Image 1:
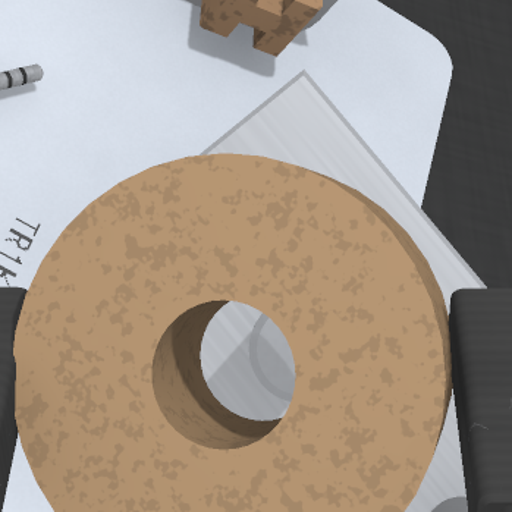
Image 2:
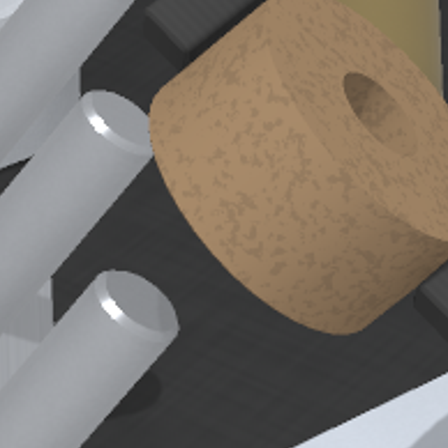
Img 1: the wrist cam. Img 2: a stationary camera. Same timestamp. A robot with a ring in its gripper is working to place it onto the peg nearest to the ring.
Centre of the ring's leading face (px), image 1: (262, 355)
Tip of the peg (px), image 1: (301, 349)
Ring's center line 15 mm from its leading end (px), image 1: (234, 368)
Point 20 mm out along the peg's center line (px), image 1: (303, 355)
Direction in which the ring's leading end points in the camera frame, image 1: [0.16, 0.12, 0.98]
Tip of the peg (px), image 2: (141, 301)
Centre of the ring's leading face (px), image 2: (265, 207)
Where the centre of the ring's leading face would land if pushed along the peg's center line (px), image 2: (163, 324)
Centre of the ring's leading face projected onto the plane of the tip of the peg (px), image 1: (266, 348)

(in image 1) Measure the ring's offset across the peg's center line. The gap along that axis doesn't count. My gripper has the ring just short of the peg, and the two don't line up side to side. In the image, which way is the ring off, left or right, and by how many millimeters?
Left, 4.3 mm

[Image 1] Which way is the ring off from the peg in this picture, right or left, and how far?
Left, 4.3 mm

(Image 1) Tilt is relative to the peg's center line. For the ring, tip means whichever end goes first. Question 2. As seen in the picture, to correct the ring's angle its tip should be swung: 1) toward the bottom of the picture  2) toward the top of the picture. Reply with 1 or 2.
1

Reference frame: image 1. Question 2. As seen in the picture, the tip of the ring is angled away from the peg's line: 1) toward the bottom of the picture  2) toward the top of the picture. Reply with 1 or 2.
2

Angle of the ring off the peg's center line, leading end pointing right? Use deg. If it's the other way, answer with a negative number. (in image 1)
8.8

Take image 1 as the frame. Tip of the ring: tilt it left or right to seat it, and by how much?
Left by 8.8°

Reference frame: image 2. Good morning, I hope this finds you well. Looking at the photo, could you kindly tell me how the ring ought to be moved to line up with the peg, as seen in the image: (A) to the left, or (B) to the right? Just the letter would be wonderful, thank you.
A

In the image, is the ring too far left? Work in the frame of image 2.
No
